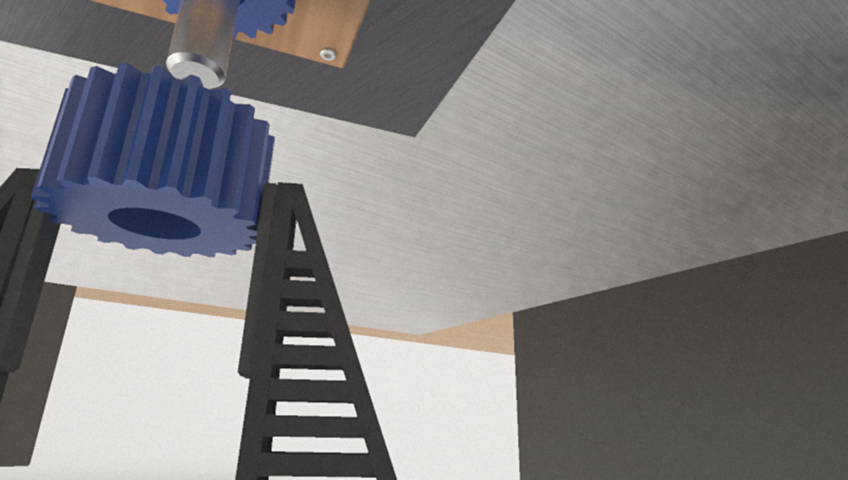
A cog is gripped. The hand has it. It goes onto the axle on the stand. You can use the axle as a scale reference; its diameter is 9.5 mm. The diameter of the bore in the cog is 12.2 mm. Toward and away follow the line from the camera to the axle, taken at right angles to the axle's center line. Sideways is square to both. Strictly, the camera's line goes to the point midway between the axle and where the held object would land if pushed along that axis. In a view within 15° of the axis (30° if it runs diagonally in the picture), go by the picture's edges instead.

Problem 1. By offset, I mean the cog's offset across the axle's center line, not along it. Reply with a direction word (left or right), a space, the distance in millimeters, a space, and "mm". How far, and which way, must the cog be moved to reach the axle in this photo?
right 1.0 mm
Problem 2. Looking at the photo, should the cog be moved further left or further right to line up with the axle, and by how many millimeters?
Further right, 1.0 mm
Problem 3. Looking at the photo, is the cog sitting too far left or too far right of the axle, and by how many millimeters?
Too far left, 1.0 mm
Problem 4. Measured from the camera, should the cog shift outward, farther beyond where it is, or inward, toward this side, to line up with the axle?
Outward
